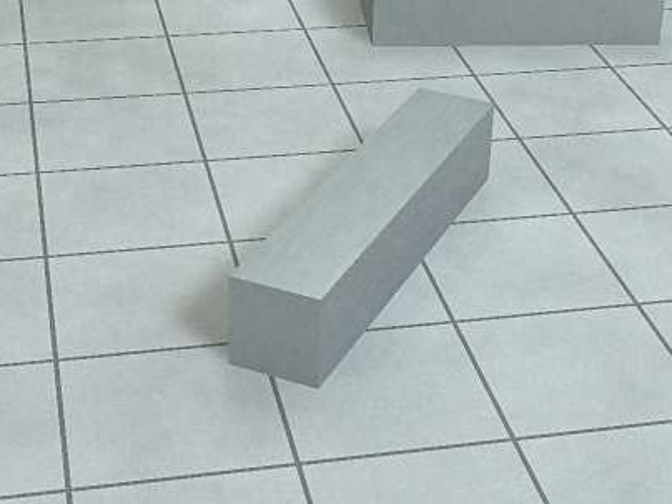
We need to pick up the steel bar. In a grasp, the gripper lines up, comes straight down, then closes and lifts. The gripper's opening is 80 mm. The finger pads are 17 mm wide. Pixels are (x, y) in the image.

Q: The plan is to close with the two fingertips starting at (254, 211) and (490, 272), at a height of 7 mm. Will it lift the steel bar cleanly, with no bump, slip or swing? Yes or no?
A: Yes
